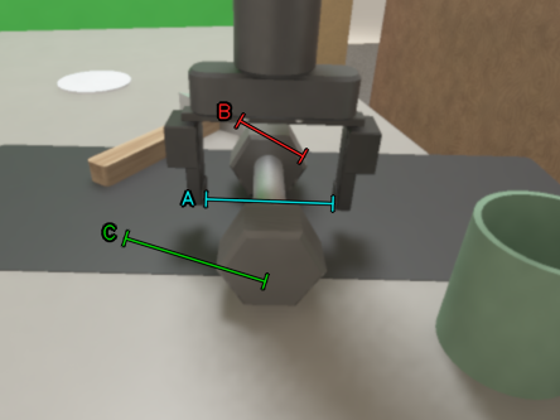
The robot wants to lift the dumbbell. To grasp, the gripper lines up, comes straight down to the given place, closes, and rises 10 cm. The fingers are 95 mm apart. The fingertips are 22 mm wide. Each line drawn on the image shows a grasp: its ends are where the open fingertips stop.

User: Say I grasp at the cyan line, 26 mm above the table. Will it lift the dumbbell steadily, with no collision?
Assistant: Yes.
